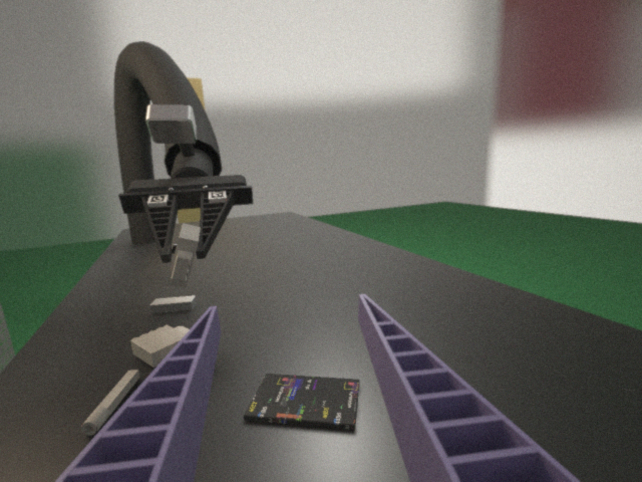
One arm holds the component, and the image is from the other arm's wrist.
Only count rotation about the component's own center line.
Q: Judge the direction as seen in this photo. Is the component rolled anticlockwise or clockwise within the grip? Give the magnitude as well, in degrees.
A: 20.9° clockwise
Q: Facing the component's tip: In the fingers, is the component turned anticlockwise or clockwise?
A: Clockwise
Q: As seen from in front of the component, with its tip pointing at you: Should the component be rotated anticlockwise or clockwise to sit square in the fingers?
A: Anticlockwise
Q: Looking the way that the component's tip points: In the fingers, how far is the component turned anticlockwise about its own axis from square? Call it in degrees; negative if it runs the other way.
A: 20.9
